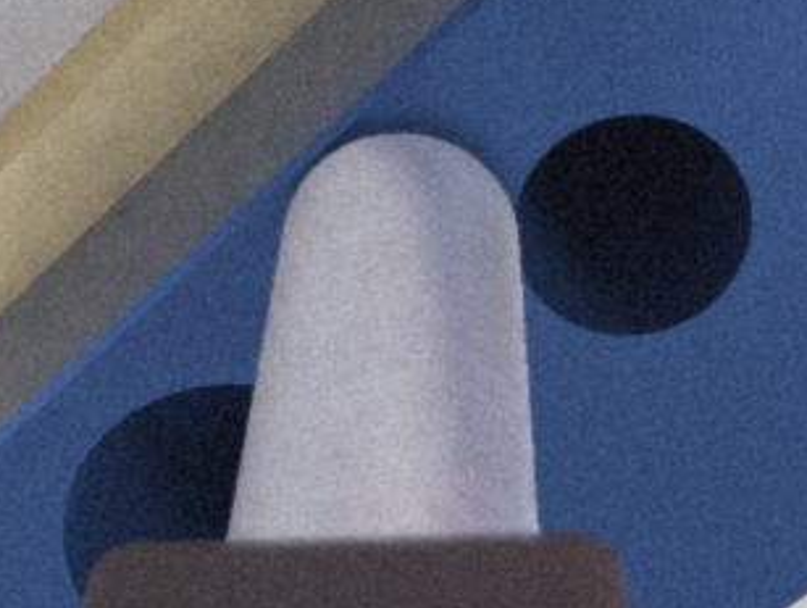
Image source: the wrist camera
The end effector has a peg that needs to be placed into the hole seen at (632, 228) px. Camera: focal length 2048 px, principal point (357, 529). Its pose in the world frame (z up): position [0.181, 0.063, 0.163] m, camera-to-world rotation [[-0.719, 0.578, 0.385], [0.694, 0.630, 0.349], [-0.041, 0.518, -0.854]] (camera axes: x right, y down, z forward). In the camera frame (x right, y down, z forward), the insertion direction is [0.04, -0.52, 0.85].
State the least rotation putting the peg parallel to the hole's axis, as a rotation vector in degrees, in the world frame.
[0, 0, 0]

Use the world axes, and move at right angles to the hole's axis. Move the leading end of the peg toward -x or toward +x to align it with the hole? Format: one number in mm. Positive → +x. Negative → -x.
-13.1
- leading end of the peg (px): (400, 245)
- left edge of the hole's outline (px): (513, 237)
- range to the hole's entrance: 15.7 cm
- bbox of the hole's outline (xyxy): [513, 114, 752, 335]
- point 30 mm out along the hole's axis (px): (667, 416)

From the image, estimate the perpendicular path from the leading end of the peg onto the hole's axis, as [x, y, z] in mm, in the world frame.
[-13.1, 11.5, 0.0]
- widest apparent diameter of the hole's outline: 241 px
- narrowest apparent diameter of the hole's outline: 219 px
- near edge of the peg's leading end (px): (389, 134)

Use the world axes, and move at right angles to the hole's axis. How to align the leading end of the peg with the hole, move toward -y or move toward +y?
+y

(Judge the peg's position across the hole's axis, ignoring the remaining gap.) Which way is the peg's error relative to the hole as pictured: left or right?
Left

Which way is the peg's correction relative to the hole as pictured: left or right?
Right
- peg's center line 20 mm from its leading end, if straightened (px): (393, 365)
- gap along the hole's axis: 2.2 mm
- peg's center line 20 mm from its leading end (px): (393, 365)
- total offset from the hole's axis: 17.4 mm
